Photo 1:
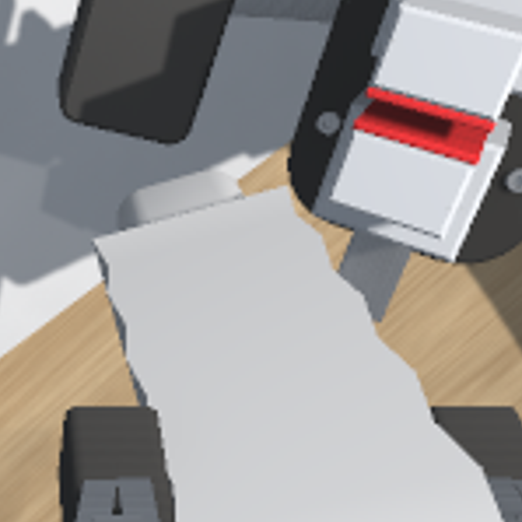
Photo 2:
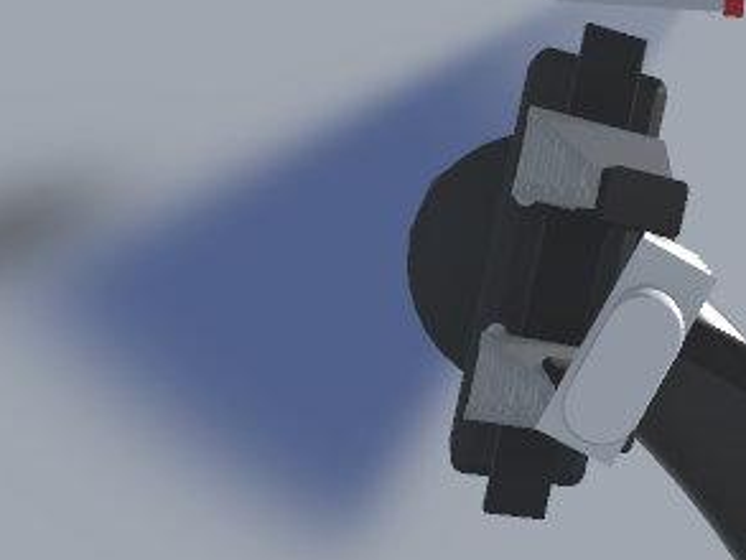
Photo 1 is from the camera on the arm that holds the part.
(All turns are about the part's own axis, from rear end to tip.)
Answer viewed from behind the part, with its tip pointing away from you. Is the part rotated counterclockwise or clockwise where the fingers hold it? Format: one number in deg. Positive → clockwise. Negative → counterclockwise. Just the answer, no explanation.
-17
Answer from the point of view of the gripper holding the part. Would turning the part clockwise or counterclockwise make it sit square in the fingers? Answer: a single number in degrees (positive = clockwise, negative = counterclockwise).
17
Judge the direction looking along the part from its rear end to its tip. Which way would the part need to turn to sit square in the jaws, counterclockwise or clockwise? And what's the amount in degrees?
17 deg clockwise
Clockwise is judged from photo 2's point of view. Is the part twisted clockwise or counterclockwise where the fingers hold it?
clockwise
